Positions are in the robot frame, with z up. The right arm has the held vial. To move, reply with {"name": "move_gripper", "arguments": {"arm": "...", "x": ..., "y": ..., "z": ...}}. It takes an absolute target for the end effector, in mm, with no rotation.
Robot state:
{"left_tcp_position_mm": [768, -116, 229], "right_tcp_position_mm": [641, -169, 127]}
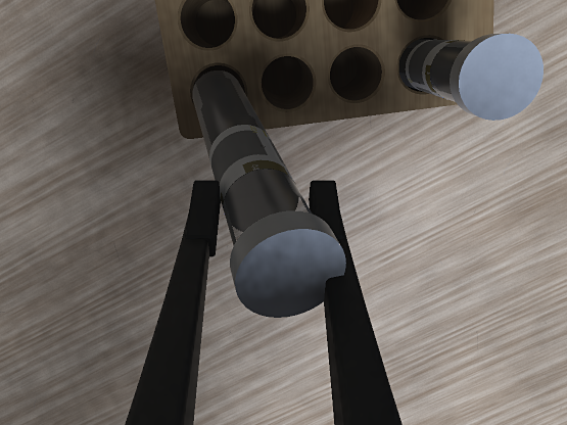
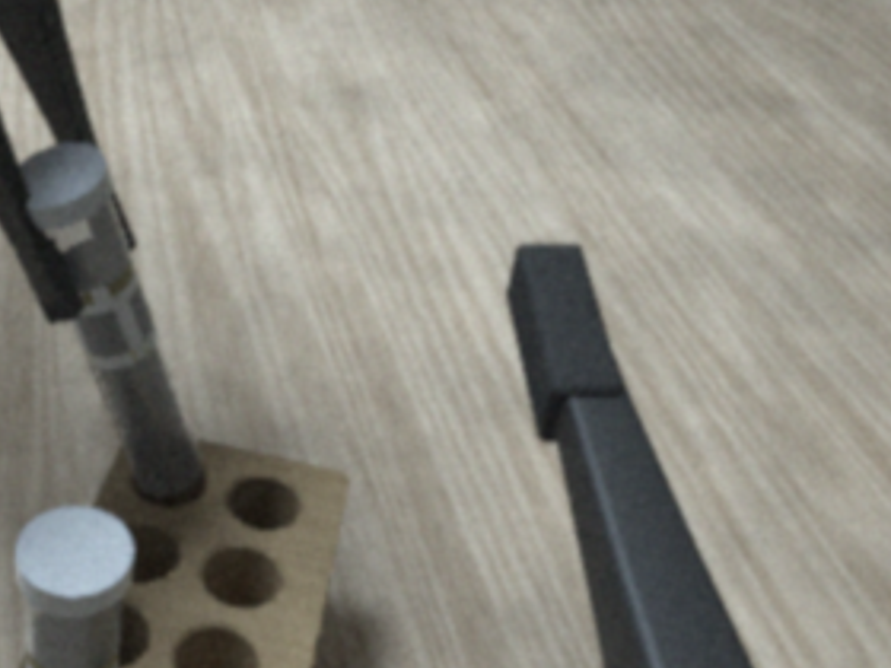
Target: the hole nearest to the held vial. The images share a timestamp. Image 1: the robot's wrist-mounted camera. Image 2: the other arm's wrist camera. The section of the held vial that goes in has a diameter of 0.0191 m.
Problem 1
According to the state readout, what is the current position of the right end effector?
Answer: [641, -169, 127]

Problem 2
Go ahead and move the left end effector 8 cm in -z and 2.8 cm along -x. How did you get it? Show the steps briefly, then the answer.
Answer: Now at [768, -116, 229]
Move by [-28, 0, -80]
x: 768 - 28 = 740
y: -116 + 0 = -116
z: 229 - 80 = 149
=> {"name": "move_gripper", "arguments": {"arm": "left", "x": 740, "y": -116, "z": 149}}

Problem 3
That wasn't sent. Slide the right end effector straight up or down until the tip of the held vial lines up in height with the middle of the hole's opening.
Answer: {"name": "move_gripper", "arguments": {"arm": "right", "x": 641, "y": -169, "z": 124}}
